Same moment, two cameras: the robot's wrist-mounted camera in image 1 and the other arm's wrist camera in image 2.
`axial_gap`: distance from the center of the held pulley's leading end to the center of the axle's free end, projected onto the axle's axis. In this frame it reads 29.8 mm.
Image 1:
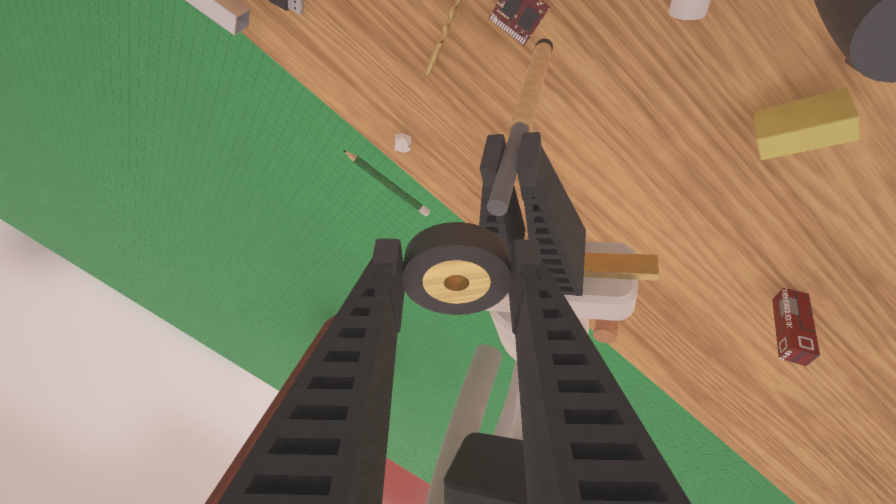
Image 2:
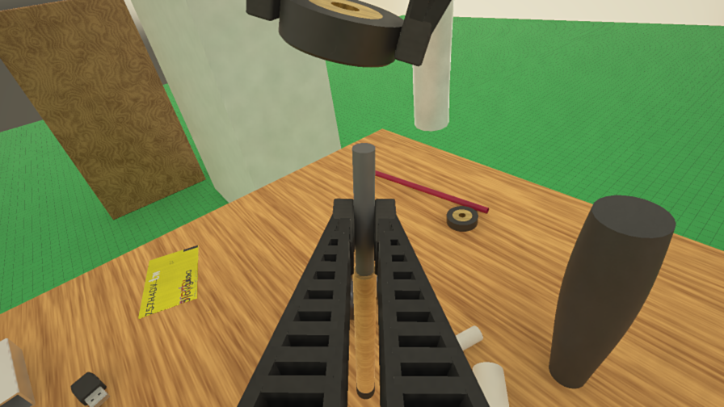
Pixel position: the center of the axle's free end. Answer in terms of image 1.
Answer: (497, 207)
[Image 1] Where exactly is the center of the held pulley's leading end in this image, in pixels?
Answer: (456, 258)
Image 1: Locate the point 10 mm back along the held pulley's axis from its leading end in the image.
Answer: (456, 283)
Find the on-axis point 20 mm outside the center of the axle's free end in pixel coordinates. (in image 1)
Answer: (485, 246)
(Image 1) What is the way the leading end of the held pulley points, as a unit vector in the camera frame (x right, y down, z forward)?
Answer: [0.02, -0.73, 0.68]
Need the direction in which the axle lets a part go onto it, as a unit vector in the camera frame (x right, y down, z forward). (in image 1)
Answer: [0.26, -0.70, 0.66]
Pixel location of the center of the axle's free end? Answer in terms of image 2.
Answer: (363, 147)
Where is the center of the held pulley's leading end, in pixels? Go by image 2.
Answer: (338, 46)
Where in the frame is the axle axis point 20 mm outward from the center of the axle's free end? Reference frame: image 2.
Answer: (363, 84)
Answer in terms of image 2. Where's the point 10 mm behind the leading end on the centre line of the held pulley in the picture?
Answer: (345, 6)
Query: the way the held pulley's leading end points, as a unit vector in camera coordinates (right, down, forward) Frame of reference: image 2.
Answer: [-0.22, 0.77, 0.60]
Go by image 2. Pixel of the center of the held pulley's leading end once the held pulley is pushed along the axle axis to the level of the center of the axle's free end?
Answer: (342, 143)
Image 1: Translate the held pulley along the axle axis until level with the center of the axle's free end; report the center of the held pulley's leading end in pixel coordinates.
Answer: (477, 200)
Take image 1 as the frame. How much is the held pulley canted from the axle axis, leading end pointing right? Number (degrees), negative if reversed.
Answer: -14
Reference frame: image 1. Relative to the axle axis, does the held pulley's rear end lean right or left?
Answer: Right
